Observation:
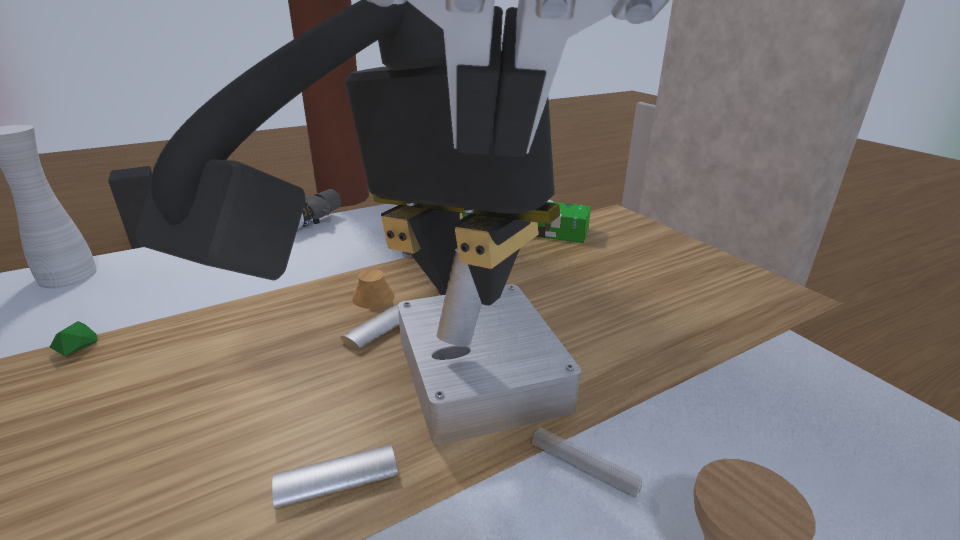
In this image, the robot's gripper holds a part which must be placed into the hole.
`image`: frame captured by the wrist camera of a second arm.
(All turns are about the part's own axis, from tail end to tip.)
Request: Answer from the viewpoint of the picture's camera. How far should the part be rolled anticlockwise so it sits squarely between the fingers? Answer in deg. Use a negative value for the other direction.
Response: -29
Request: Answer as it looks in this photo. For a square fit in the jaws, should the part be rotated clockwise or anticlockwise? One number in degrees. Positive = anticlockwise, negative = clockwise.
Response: -29
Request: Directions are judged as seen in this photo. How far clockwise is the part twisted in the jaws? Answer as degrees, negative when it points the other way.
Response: -29
